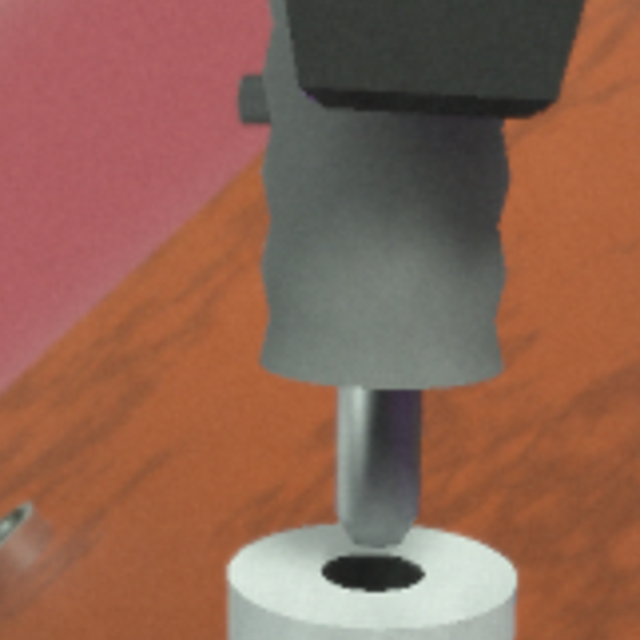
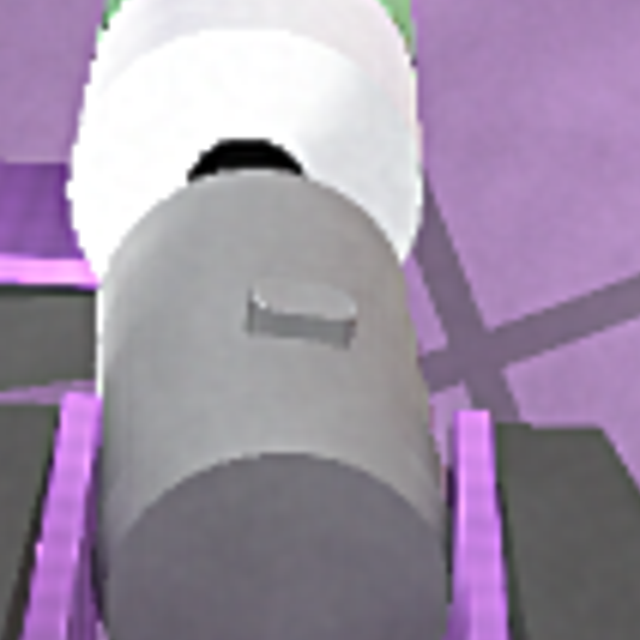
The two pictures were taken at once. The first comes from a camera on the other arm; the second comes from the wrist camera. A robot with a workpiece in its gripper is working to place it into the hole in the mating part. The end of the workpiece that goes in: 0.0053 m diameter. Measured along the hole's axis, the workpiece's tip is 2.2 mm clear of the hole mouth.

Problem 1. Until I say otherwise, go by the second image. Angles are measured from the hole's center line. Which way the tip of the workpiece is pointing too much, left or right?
It points too much to the left.

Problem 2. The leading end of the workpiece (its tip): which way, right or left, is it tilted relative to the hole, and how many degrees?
Left, 3.9°
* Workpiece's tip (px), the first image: (376, 540)
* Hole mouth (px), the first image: (372, 572)
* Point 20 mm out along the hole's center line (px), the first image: (382, 255)
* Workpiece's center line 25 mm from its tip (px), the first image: (387, 129)
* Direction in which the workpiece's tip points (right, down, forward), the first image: [-0.02, 0.96, 0.27]
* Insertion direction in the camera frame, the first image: [-0.03, 0.94, 0.33]
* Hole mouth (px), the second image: (246, 192)
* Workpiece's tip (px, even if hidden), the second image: (244, 213)
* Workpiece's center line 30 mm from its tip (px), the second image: (270, 519)
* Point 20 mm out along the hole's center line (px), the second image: (232, 378)
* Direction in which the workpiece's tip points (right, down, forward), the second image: [-0.06, -0.36, 0.93]
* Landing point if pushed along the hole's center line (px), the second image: (245, 195)
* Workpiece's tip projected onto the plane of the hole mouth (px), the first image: (375, 572)

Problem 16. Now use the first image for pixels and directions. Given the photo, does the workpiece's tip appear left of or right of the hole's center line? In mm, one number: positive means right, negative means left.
0
